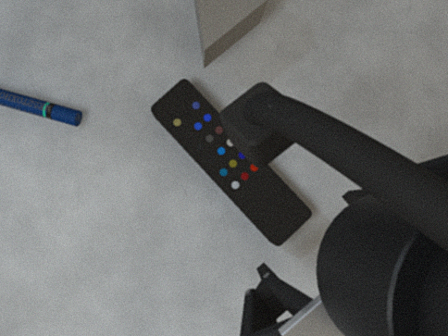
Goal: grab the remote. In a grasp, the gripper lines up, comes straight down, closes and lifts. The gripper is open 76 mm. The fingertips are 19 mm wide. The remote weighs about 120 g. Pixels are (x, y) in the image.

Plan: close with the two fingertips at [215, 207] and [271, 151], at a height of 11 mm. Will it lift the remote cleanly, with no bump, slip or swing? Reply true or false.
true
